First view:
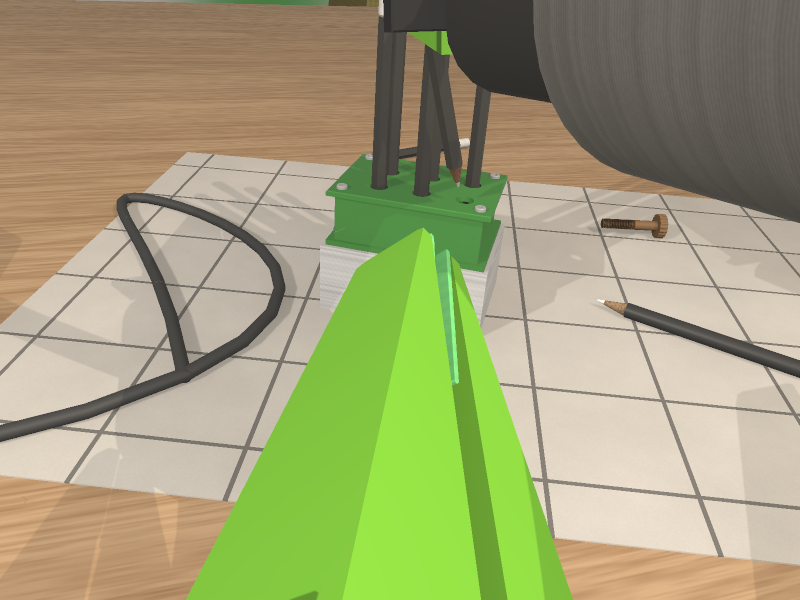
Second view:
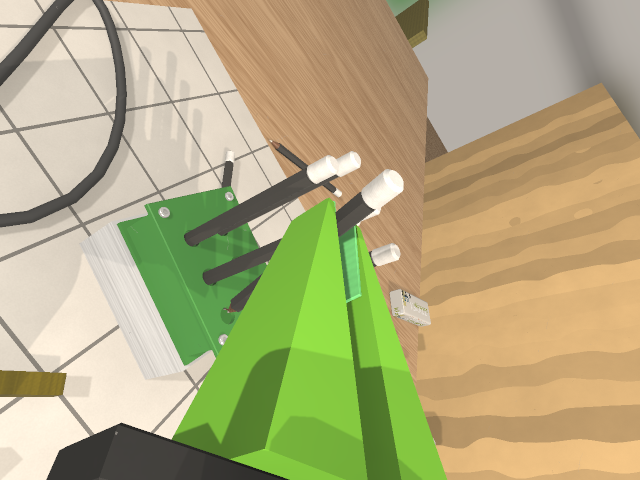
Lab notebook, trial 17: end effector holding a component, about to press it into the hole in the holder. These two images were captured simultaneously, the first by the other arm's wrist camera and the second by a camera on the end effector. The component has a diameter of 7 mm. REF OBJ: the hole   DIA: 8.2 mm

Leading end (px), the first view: (458, 186)
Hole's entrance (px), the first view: (464, 200)
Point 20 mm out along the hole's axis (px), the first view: (469, 155)
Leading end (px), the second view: (228, 312)
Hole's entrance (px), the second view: (227, 315)
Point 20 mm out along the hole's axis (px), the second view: (258, 305)
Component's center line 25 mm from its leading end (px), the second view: (253, 291)
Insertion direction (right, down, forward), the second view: [-0.78, 0.31, 0.55]
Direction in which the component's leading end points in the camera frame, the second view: [-0.57, 0.44, 0.69]
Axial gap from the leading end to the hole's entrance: 7.8 mm
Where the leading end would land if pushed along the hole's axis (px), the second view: (216, 315)
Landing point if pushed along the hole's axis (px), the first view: (456, 204)
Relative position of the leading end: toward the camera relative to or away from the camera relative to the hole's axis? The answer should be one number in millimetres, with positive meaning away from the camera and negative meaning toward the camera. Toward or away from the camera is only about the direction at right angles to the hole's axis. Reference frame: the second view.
-6.2
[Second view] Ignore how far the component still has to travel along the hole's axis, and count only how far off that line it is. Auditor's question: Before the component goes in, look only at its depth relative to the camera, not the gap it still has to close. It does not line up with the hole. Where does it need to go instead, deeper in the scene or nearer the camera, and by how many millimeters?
Deeper in the scene, 6.2 mm
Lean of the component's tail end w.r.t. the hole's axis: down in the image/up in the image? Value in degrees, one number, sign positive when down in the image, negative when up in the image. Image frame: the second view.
-10
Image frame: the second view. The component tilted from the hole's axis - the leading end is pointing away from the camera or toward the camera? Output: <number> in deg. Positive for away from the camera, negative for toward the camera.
13
